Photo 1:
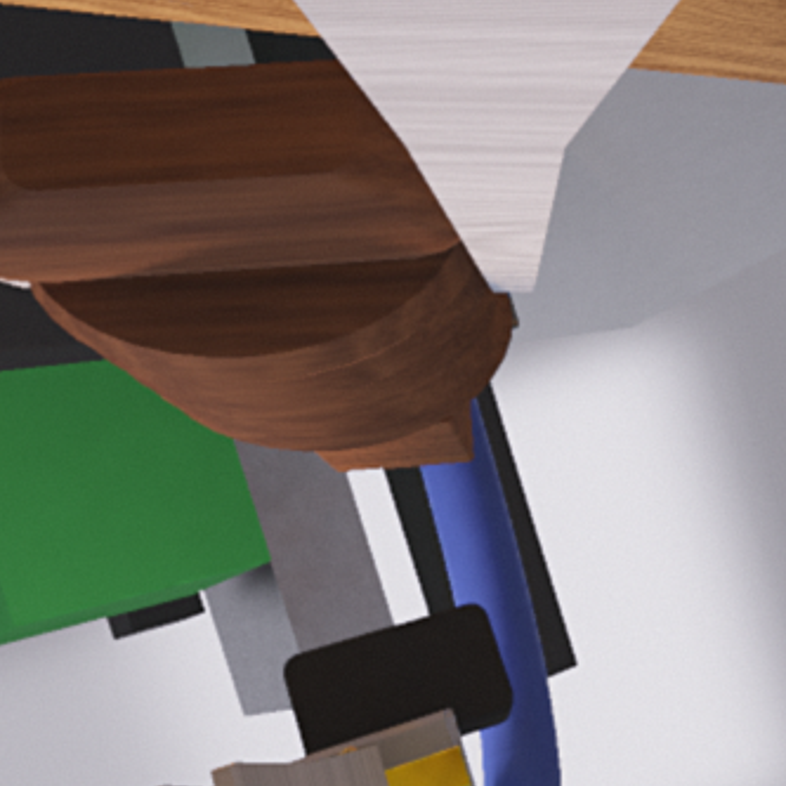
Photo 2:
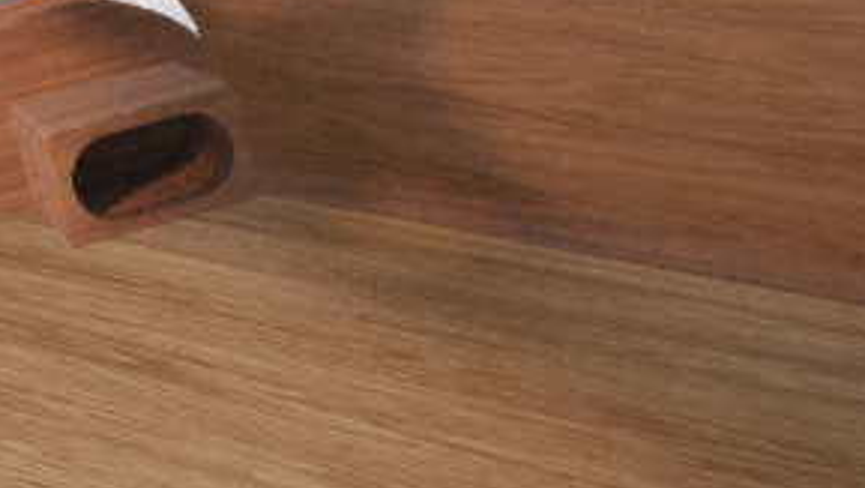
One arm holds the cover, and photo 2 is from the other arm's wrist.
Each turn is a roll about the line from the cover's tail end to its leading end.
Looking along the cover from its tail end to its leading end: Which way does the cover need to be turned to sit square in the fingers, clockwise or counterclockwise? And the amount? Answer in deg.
Clockwise, 5°
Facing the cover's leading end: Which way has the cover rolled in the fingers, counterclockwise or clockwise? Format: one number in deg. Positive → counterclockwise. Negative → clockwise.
-5
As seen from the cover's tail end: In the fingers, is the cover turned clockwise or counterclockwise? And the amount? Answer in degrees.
Counterclockwise, 5°
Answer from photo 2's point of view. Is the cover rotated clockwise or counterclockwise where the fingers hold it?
Clockwise
